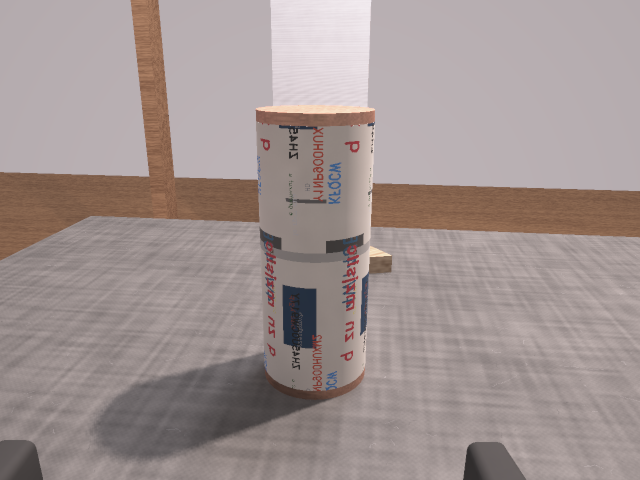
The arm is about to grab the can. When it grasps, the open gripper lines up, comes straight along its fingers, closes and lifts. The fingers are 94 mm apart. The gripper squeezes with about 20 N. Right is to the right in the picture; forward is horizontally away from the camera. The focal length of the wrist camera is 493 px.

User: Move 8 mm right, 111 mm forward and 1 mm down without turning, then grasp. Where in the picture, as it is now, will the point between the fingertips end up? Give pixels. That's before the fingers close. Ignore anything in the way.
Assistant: [304, 274]

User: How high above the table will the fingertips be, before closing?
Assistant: 66 mm

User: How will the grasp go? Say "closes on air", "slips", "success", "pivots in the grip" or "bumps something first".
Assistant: closes on air

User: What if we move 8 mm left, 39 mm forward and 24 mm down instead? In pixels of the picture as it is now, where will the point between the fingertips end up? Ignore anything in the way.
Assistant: [247, 432]

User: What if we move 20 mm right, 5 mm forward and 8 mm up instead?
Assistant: [341, 416]

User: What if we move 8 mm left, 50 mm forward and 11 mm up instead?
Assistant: [245, 314]

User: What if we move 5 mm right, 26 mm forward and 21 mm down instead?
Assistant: [284, 454]

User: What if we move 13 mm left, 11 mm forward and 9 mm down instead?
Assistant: [206, 458]
